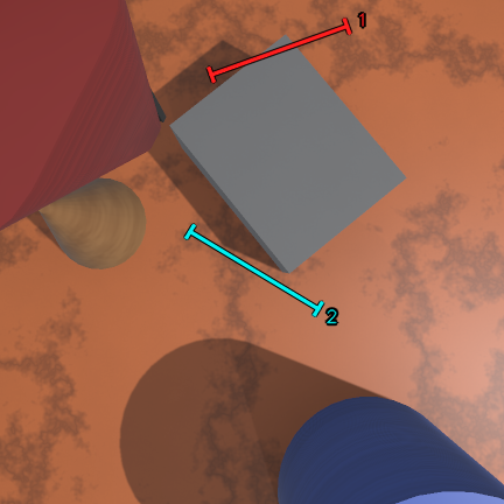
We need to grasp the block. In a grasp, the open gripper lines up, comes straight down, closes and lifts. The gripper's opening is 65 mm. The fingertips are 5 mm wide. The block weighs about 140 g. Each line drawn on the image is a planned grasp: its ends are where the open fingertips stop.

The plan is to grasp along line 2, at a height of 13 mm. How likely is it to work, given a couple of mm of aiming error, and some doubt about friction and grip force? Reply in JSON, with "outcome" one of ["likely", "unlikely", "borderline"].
{"outcome": "unlikely"}
